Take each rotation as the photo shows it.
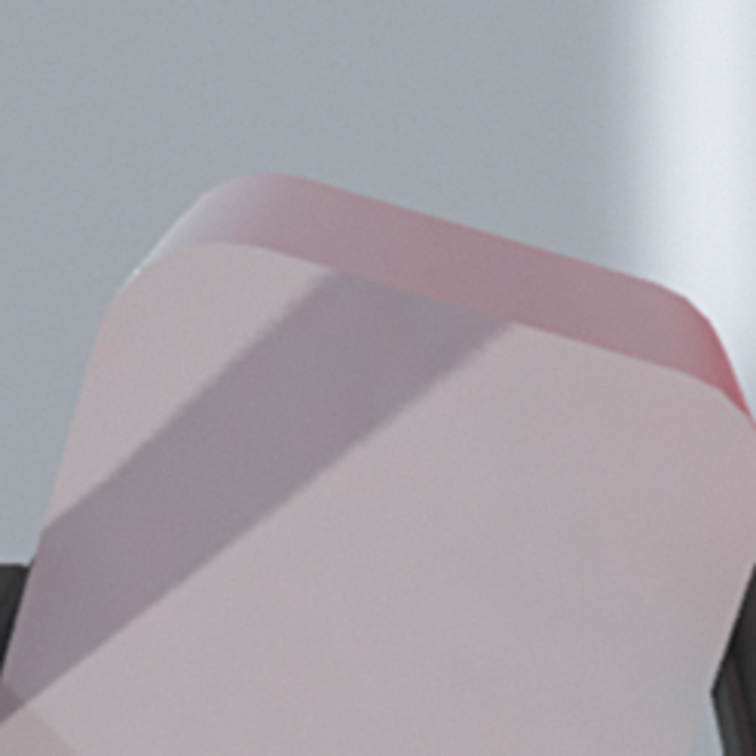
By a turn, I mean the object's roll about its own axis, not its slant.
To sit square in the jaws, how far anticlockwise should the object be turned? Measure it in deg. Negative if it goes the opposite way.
17
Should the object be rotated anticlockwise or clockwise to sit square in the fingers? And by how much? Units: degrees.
Anticlockwise, 17°
